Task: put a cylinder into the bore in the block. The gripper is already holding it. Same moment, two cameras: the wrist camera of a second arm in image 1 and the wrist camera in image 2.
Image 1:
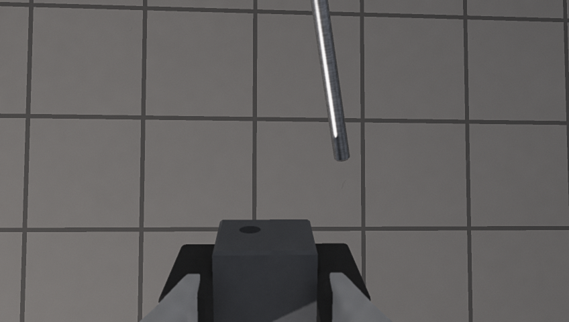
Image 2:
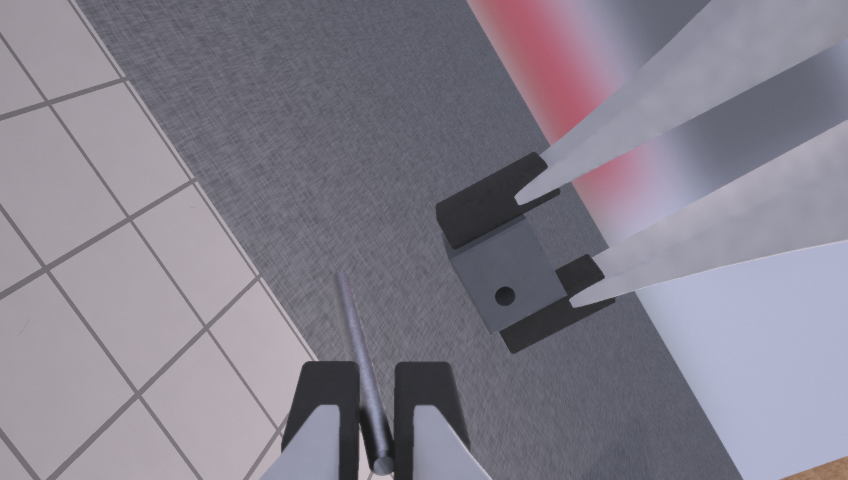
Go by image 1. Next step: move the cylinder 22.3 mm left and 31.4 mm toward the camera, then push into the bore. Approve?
Not yet. Swing the cylinder's back end 10° right and 4° away from the camera, pivoting on its tip. Then make that move, and push it straight in.

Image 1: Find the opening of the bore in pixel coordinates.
[249, 229]

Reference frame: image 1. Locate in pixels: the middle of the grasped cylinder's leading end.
[342, 159]

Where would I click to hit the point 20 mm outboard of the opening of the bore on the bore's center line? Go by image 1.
[249, 141]

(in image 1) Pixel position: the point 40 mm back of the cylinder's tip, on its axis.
[320, 9]

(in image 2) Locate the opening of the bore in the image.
[505, 296]

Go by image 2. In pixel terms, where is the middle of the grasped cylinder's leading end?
[339, 279]

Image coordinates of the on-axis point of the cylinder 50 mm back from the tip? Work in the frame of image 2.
[367, 393]

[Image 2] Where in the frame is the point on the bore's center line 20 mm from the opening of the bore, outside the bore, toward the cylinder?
[518, 323]

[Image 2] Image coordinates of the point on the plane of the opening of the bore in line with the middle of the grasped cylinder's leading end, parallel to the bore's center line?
[341, 269]

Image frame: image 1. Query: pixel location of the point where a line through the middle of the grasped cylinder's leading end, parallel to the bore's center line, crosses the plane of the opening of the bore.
[341, 191]

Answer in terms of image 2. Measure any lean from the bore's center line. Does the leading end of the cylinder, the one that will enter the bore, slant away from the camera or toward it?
toward

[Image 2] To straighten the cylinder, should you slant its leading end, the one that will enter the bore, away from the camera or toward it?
away
